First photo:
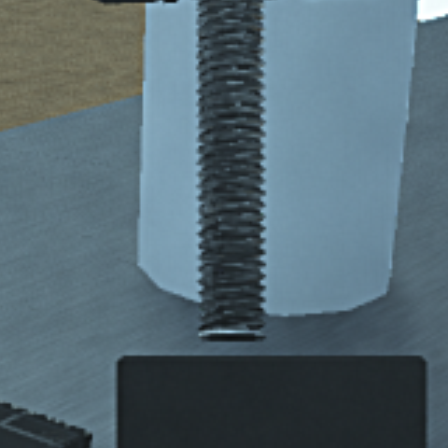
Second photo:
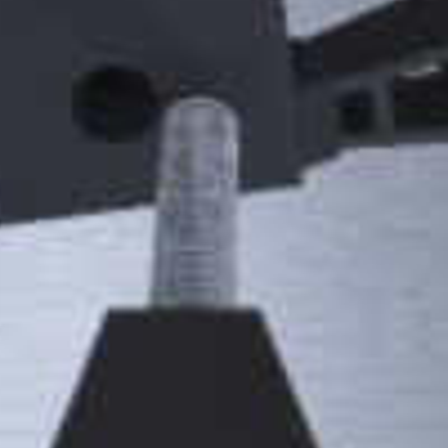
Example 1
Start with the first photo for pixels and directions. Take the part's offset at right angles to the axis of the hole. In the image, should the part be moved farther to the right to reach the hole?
Yes
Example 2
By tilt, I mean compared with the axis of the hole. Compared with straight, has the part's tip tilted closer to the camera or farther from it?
Closer to the camera.
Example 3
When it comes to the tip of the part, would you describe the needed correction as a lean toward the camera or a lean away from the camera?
Away
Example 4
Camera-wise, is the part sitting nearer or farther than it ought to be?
nearer
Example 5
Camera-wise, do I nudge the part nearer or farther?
farther
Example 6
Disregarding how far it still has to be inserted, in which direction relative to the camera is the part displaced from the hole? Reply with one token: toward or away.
toward
